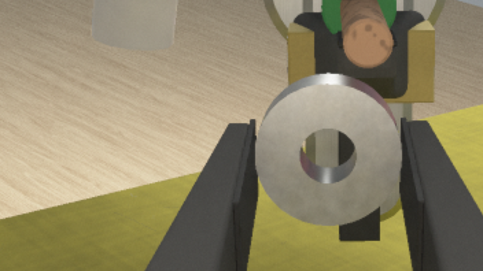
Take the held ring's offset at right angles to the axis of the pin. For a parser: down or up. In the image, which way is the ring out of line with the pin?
down
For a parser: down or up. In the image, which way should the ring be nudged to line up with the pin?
up
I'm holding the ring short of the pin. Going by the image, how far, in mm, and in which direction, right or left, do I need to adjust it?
6 mm, right
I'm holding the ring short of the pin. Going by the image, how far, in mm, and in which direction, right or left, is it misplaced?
6 mm, left
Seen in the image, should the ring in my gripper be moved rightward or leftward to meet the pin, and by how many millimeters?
Rightward, 6 mm
